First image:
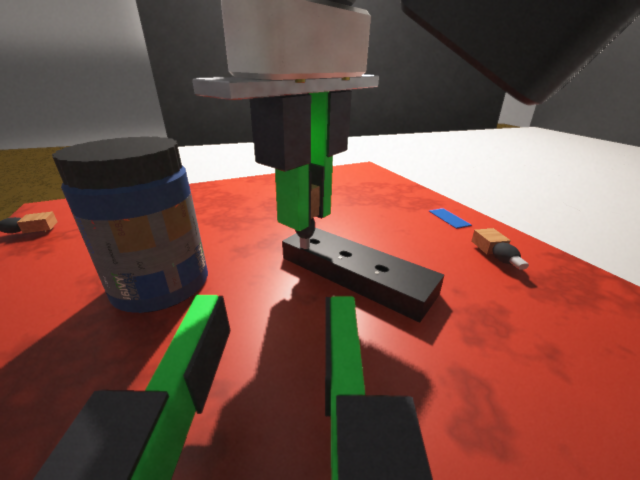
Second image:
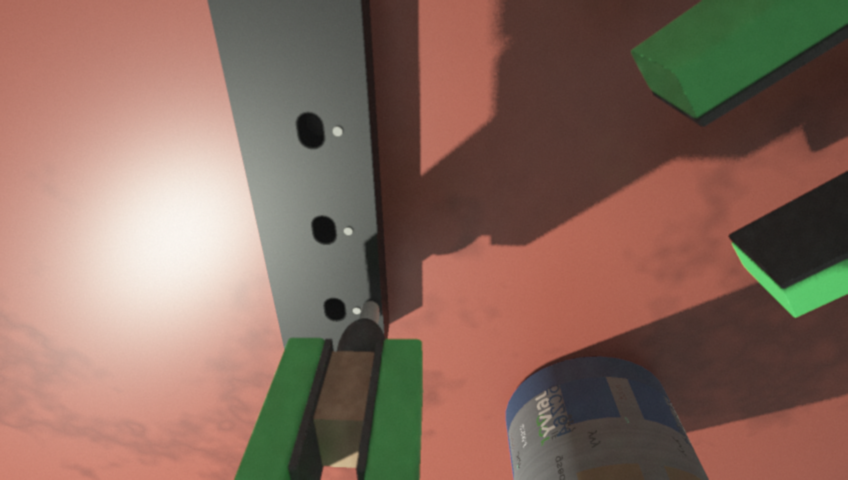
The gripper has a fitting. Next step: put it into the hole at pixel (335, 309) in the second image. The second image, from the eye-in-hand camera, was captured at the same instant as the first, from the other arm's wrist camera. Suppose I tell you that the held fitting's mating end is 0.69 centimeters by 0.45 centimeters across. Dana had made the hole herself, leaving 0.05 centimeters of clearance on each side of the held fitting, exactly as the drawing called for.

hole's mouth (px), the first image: (314, 241)
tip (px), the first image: (304, 246)
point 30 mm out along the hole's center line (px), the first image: (313, 198)
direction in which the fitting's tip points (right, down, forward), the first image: [-0.01, 0.88, 0.47]
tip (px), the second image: (370, 310)
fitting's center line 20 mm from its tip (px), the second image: (358, 366)
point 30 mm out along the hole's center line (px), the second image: (310, 400)
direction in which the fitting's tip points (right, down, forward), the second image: [0.05, -0.52, 0.85]
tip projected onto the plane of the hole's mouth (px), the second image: (371, 309)
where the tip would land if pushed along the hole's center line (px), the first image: (304, 247)
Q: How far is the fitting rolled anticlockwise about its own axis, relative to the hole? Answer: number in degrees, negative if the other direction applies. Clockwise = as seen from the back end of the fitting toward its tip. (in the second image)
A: 0
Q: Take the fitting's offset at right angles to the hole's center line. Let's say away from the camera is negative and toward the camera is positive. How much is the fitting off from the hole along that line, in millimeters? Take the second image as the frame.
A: +3 mm
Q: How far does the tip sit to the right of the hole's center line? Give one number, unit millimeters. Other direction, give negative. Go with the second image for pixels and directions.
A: 9
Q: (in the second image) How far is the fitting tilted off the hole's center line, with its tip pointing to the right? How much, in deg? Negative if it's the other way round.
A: 1
